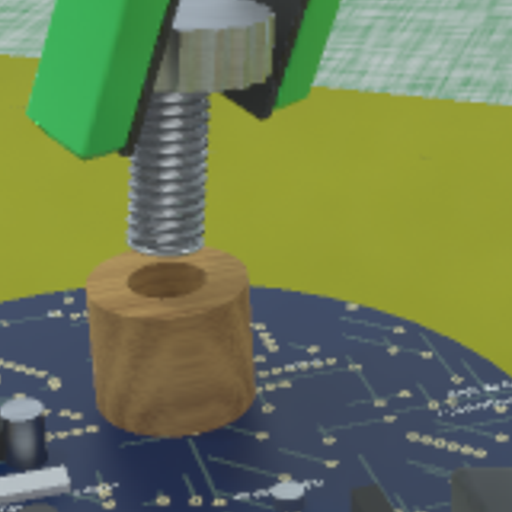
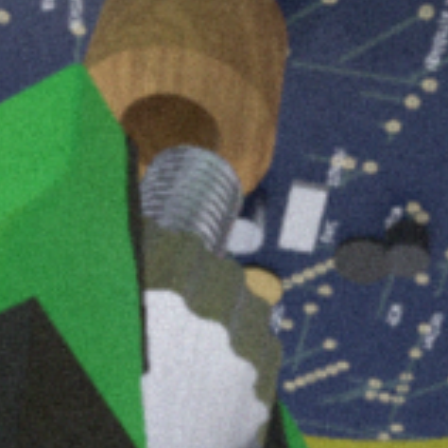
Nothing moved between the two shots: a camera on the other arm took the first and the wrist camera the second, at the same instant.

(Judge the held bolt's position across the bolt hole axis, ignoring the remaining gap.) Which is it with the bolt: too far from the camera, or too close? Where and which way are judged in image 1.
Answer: Too close to the camera, 3.4 mm.
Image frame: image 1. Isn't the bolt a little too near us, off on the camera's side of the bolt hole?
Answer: Yes
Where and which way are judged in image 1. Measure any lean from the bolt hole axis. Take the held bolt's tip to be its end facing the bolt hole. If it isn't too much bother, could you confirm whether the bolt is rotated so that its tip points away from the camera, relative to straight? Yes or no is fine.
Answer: No
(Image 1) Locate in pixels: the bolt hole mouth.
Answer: [166, 279]
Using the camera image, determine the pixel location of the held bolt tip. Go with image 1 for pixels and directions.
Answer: [164, 245]
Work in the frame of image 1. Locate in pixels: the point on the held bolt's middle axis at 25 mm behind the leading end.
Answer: [173, 49]
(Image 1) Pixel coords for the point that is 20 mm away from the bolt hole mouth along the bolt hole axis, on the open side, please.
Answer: [155, 135]
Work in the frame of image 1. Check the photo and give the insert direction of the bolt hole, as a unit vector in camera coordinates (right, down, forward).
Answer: [0.08, 0.92, 0.39]
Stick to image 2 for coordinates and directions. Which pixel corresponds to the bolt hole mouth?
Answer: [169, 135]
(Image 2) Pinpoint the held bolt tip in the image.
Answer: [193, 188]
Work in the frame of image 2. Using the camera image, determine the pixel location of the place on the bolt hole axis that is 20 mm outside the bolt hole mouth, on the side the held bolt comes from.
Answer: [134, 277]
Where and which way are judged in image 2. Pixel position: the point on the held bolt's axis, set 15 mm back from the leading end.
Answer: [156, 280]
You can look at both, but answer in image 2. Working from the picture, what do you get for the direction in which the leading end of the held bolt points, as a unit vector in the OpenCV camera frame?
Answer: [0.25, -0.57, 0.78]
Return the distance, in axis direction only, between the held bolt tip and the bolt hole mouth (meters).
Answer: 0.0065 m
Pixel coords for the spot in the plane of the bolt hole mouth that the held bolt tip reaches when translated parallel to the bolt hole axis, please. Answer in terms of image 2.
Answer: [202, 145]
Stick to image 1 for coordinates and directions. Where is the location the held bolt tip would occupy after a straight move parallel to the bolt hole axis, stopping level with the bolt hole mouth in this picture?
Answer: [168, 291]
